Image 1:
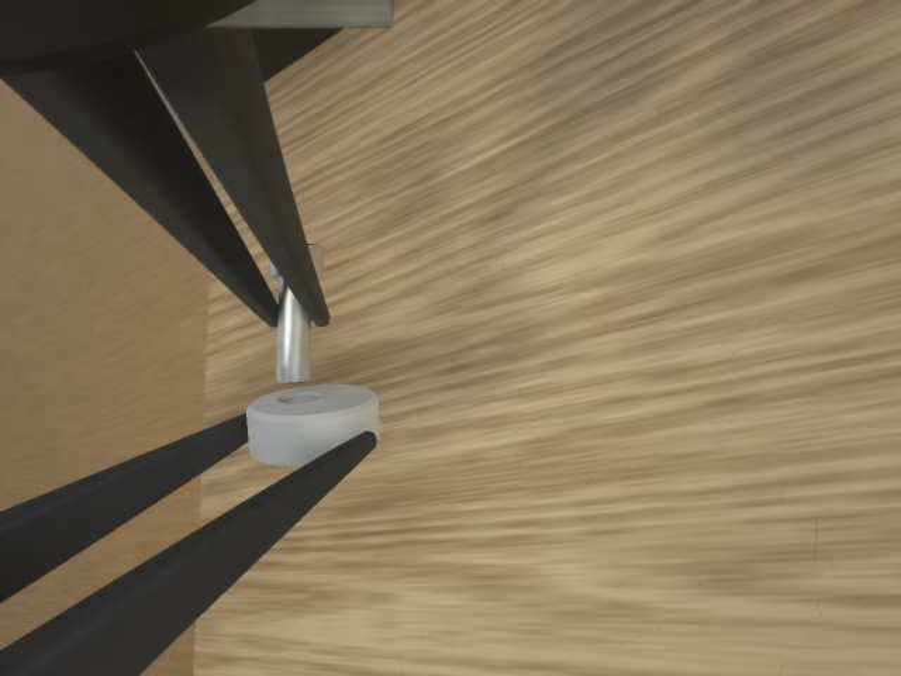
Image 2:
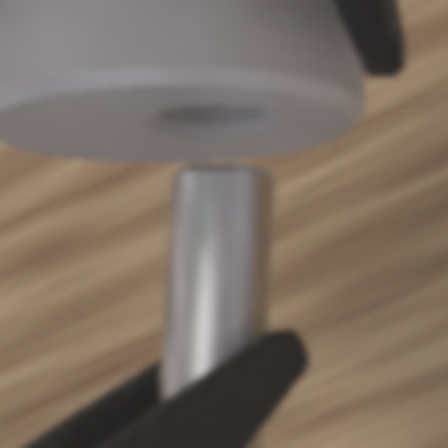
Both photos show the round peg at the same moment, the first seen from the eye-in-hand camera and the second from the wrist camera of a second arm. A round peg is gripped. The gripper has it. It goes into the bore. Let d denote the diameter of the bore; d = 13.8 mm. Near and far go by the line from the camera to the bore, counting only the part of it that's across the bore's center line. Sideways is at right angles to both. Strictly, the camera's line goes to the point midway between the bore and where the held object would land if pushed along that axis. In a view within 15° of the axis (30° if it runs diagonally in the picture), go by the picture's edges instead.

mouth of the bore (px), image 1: (300, 397)
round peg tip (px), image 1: (292, 380)
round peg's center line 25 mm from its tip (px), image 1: (295, 312)
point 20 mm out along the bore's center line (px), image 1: (297, 343)
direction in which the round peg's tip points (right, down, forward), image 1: [-0.09, 0.99, 0.12]
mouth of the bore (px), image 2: (214, 120)
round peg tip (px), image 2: (224, 170)
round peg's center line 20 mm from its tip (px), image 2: (215, 341)
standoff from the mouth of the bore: 7 mm
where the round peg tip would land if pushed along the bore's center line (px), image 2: (224, 116)
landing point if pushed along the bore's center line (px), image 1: (293, 397)
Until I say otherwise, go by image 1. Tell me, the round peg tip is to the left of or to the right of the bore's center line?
left
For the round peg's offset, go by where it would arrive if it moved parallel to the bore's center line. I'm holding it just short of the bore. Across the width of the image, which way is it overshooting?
To the left.
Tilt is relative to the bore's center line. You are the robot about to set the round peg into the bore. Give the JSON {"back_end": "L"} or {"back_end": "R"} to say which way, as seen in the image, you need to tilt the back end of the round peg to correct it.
{"back_end": "L"}
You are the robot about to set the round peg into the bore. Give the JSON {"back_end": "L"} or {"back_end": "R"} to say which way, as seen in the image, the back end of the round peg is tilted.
{"back_end": "R"}
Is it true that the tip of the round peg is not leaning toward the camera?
Yes
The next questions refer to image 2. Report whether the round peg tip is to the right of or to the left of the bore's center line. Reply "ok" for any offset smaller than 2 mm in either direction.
ok
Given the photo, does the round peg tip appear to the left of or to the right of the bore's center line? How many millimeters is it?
right, 1 mm
